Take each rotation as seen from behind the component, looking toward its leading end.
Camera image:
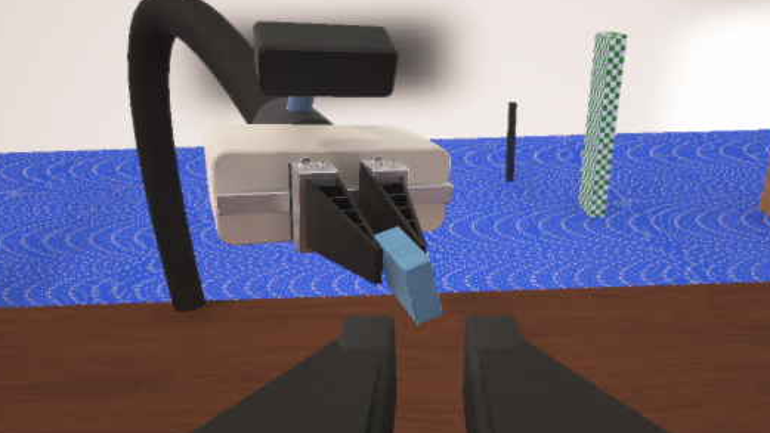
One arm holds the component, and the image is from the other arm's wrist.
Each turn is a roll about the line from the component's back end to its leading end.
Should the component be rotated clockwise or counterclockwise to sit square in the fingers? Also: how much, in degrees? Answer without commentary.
counterclockwise, 17°
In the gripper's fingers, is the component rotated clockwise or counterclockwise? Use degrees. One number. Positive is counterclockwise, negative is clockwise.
-17
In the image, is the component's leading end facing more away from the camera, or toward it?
toward
